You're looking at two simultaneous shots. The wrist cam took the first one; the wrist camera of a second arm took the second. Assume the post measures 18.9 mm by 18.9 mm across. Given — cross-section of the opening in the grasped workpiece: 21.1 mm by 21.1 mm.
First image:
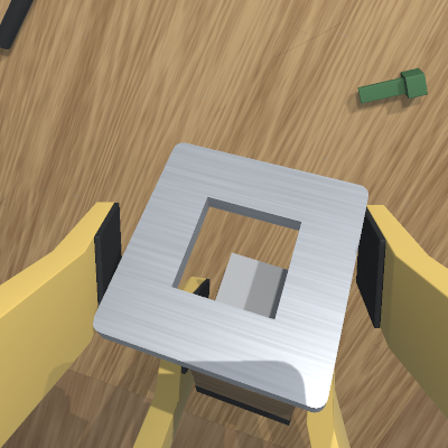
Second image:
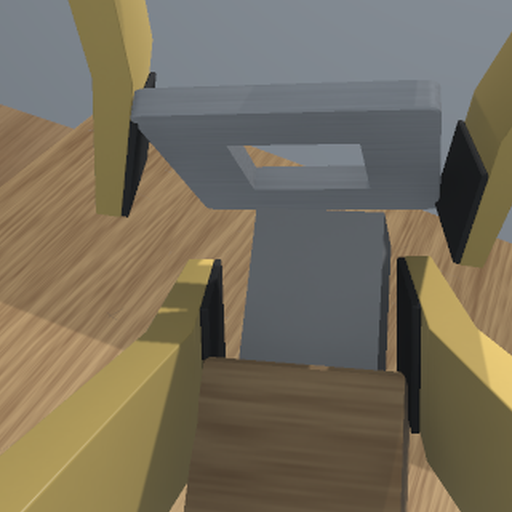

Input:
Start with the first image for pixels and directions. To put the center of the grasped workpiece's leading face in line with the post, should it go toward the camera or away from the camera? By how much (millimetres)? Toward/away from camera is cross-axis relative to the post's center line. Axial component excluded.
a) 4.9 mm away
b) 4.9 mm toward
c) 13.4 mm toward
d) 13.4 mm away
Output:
b
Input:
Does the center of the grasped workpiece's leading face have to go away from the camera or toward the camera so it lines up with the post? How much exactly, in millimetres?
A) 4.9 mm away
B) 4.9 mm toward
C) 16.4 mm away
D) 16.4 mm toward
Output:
B
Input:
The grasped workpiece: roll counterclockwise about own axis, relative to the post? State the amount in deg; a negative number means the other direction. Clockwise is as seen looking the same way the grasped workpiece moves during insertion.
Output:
0
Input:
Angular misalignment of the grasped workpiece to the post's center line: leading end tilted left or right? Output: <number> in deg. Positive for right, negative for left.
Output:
2
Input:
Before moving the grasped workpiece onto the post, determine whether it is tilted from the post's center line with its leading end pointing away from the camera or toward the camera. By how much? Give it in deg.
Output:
1 deg toward
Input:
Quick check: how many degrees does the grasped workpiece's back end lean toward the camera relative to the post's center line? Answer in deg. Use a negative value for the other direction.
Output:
-1
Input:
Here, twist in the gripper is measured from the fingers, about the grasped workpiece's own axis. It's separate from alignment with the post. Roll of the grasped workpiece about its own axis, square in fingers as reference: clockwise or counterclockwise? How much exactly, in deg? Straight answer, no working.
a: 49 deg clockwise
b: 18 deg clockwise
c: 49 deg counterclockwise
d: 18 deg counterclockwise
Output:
b
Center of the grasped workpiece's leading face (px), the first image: (239, 262)
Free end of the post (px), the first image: (259, 303)
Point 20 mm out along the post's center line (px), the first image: (261, 269)
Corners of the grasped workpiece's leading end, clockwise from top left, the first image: (179, 151), (367, 197), (323, 416), (94, 335)
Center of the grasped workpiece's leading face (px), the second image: (302, 168)
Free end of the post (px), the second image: (327, 227)
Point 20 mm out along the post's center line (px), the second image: (336, 111)
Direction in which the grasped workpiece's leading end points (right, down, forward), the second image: [-0.05, 0.91, -0.41]
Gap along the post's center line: 11.0 mm
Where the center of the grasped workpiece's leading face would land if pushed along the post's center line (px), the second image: (296, 232)
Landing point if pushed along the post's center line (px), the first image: (240, 281)
